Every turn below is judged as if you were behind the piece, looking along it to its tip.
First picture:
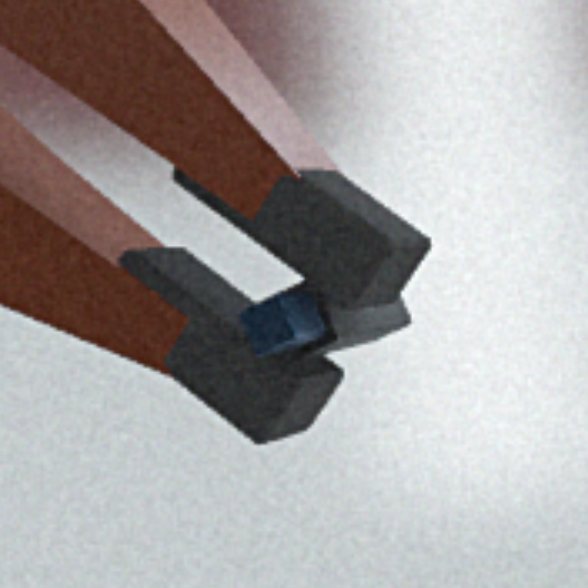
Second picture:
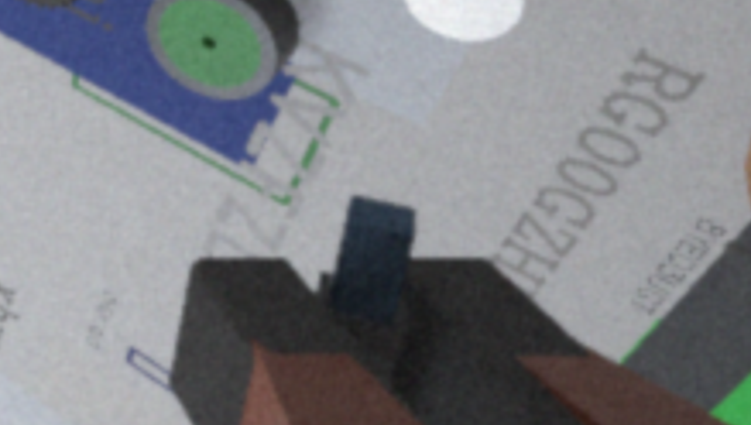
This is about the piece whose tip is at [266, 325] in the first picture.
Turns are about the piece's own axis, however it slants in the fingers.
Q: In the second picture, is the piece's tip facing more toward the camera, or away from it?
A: Toward
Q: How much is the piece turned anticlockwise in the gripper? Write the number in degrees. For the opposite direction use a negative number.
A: +30.5
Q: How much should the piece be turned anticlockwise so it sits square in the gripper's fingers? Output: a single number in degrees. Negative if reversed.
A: -30.5
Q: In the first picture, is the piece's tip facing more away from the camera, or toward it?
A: Toward
